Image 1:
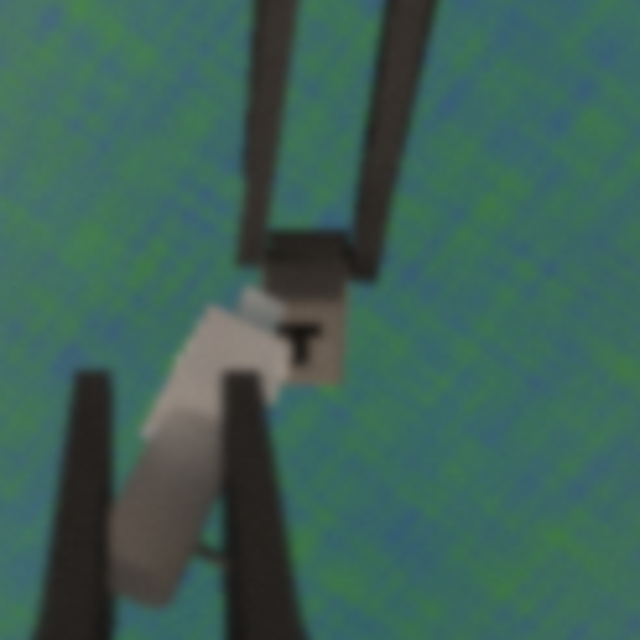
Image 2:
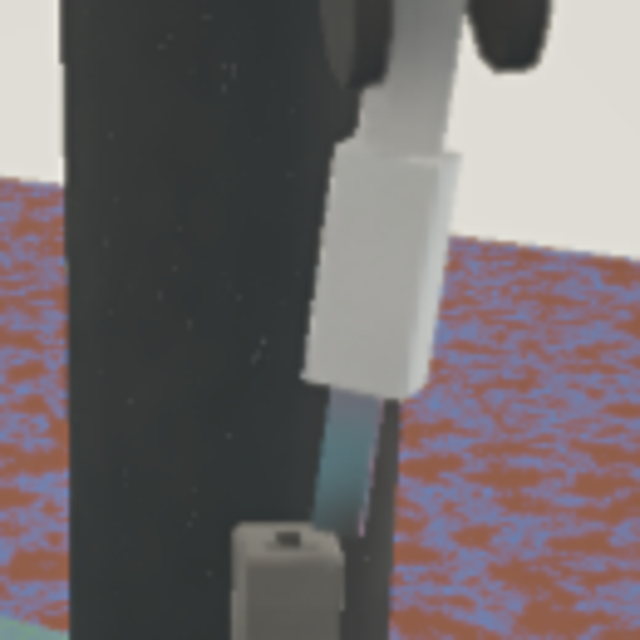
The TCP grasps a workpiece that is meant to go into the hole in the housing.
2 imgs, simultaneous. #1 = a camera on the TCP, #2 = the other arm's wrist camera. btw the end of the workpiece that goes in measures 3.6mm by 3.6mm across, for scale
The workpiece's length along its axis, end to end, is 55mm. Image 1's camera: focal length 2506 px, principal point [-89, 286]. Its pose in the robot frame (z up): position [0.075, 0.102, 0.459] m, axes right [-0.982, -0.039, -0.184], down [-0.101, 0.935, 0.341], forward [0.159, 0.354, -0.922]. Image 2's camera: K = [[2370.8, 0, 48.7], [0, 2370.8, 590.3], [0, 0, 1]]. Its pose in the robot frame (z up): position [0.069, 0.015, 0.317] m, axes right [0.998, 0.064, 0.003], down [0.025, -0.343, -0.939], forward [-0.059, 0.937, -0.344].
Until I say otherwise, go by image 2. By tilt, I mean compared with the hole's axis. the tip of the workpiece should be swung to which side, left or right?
right
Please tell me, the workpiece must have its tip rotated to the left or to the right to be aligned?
To the right.
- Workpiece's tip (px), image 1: [257, 313]
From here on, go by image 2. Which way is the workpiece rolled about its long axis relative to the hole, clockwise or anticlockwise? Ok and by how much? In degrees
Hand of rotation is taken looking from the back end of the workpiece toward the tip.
Unclear from this view: somewhere between 53 deg clockwise and 22 deg clockwise. A closer look or another angle would help.
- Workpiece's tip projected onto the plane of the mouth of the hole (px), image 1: [258, 305]
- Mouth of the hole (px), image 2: [288, 539]
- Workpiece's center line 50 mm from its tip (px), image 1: [144, 548]
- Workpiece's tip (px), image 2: [342, 528]
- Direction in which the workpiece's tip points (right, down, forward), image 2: [-0.09, 0.92, 0.38]
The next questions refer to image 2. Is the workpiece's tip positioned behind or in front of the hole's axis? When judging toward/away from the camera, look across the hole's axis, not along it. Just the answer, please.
In front
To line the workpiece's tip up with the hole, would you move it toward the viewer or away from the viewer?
Away
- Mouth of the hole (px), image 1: [299, 344]
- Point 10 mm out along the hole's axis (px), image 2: [293, 409]
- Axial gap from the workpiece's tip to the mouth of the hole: 2.1 mm
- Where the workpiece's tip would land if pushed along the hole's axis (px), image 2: [340, 556]
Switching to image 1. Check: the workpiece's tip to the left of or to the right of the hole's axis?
Left
